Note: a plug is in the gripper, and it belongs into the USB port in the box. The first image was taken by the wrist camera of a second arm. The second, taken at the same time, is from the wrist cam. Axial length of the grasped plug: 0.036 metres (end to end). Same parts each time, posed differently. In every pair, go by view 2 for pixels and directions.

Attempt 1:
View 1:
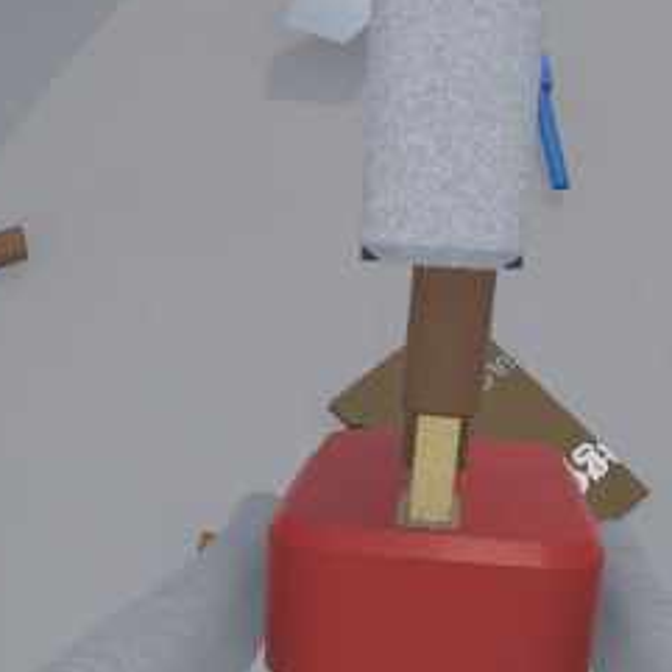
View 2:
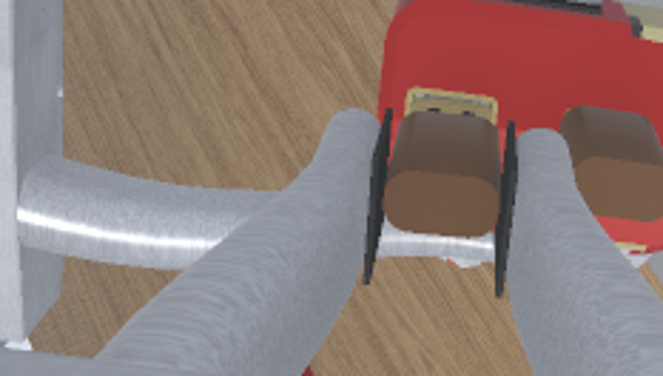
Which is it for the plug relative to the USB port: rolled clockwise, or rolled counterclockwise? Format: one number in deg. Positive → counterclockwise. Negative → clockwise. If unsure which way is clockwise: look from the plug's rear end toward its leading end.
2

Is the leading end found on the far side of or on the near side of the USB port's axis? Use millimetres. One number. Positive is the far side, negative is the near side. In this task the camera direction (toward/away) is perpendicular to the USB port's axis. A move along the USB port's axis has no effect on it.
0.0

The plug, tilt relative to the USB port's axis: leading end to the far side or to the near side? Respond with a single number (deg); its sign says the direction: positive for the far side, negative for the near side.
-1

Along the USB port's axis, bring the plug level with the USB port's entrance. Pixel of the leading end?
(451, 113)

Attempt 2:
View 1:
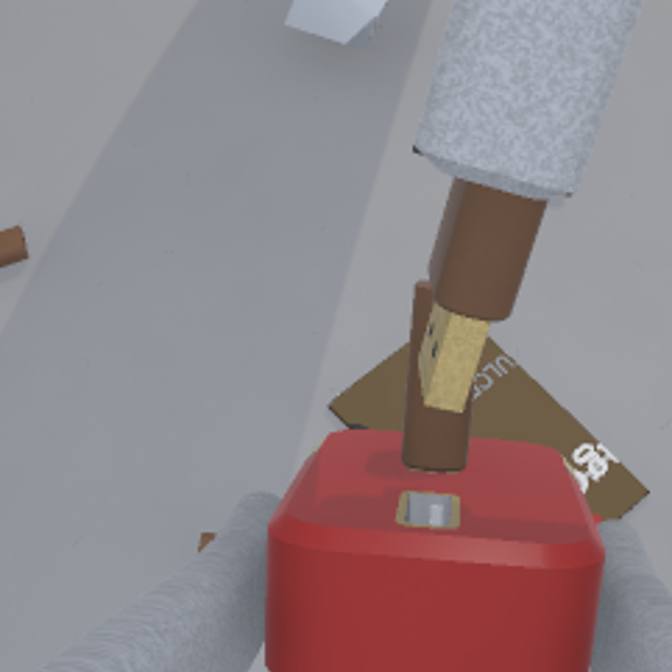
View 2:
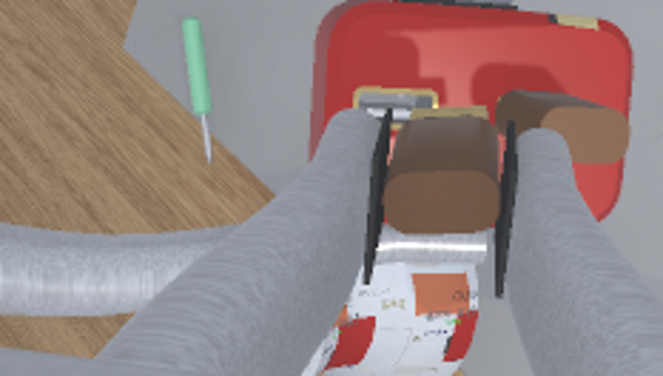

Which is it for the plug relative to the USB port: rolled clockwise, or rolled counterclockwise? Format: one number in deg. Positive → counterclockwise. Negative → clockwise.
9

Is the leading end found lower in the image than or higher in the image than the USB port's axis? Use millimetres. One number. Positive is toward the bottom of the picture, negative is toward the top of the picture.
0.4

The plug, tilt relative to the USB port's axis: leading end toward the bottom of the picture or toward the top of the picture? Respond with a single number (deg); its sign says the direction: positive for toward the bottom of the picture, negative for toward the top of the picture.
-10

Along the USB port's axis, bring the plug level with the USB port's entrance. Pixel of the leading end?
(430, 110)

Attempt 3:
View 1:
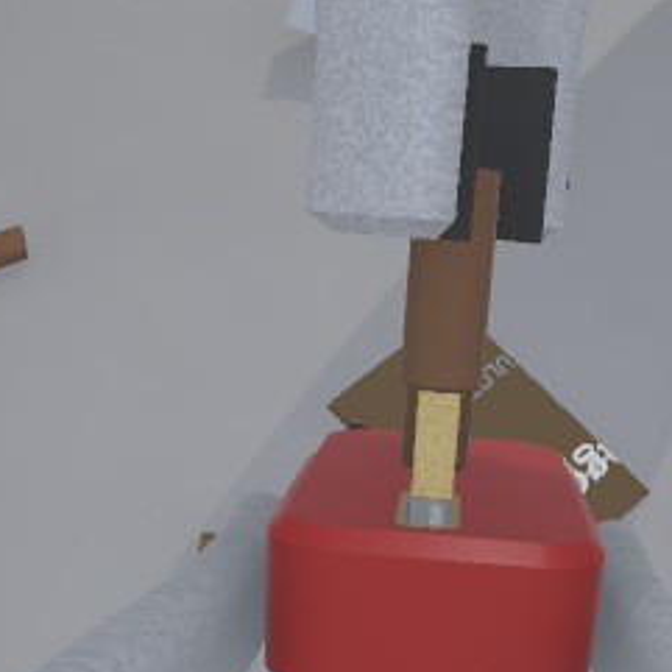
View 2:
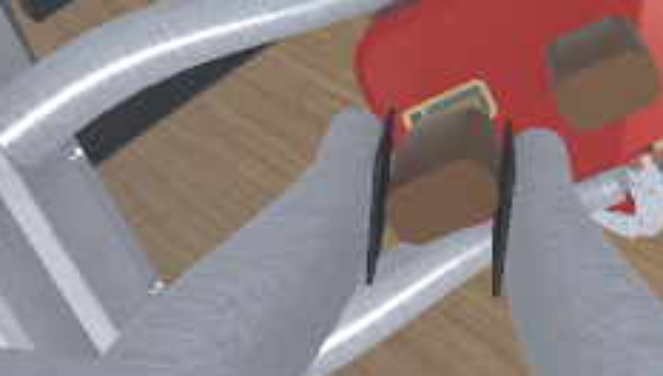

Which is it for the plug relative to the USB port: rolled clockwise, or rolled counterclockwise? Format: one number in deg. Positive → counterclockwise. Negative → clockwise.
0

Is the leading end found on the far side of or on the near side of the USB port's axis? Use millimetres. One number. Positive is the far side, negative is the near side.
0.2

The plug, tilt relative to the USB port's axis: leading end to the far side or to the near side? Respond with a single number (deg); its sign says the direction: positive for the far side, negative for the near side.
0

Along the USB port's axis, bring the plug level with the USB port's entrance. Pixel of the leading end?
(450, 115)

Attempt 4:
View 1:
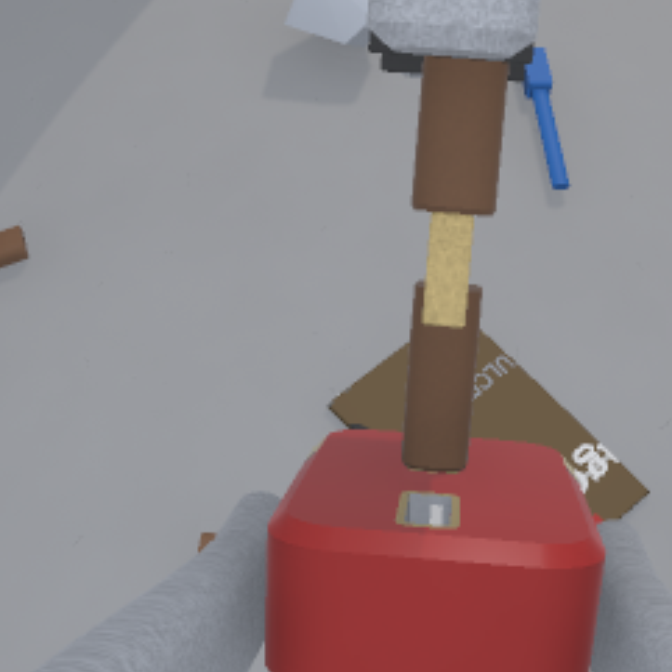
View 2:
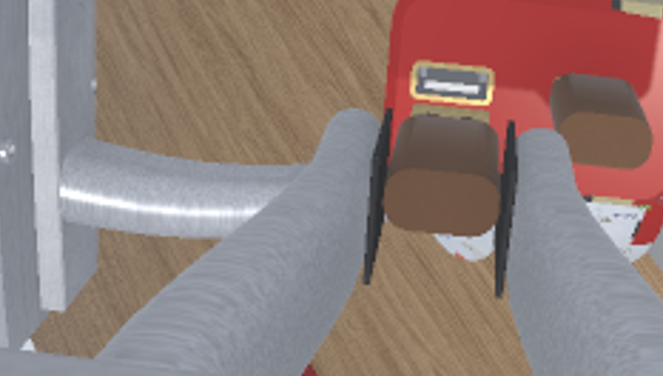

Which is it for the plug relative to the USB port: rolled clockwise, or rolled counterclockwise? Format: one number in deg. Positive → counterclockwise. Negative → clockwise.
0

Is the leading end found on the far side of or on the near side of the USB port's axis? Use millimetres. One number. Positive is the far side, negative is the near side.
0.0

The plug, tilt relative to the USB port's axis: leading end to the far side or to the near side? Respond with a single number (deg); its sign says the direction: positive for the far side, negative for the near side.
0

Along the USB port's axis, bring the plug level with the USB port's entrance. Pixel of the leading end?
(453, 83)

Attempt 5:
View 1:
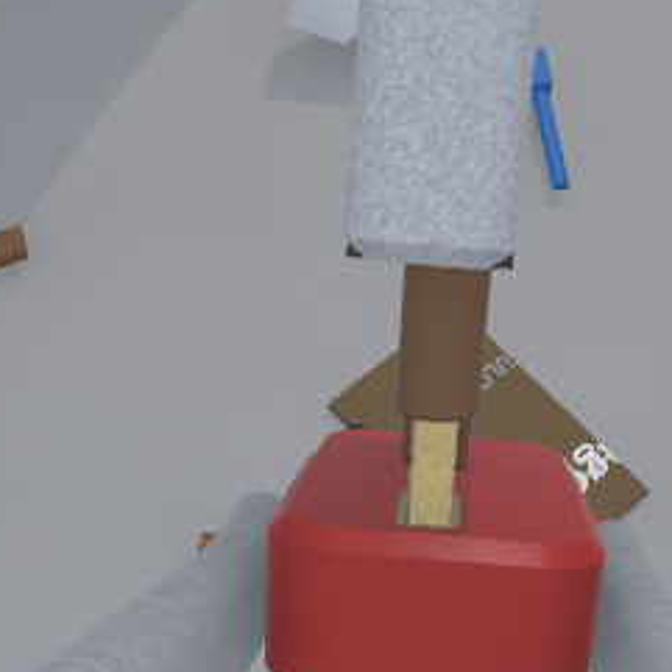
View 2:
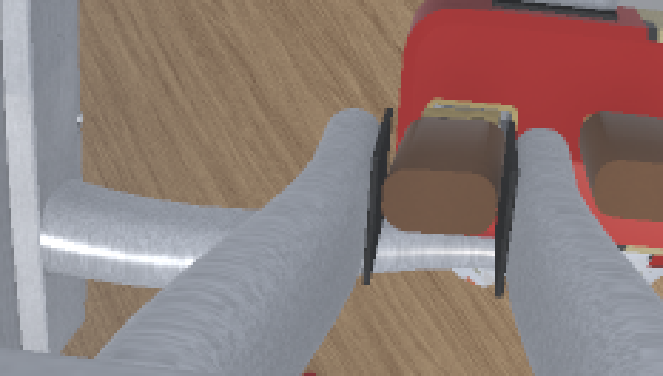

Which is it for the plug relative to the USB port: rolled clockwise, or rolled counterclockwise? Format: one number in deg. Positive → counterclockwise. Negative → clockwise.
4

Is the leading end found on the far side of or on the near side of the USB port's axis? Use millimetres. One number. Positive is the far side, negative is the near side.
-0.2

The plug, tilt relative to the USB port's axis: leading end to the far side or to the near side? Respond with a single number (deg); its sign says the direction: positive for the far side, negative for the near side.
0

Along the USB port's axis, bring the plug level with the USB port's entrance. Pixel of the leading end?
(462, 121)
